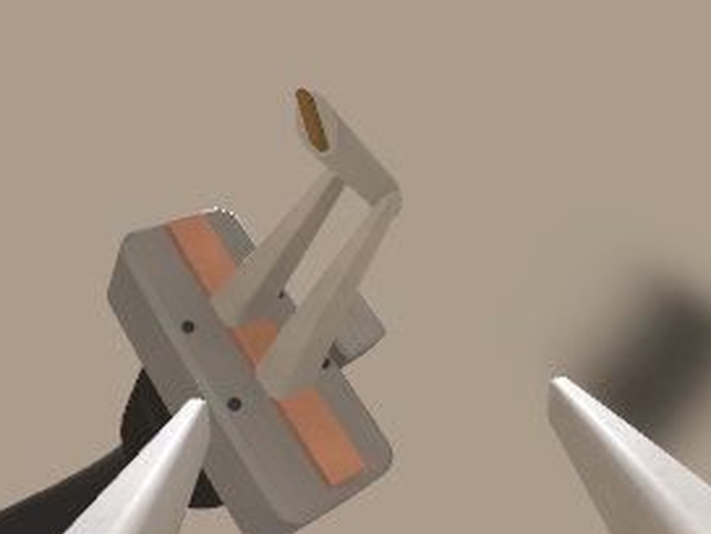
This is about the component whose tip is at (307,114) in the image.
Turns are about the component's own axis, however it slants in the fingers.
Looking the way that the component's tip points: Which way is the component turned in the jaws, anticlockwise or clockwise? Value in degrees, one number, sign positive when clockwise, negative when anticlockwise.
-19
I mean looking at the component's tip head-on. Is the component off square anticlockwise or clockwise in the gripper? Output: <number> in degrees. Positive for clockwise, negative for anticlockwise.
19
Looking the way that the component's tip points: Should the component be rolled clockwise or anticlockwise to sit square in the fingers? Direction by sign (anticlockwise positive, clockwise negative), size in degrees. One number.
-19
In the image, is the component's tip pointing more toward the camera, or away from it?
Toward
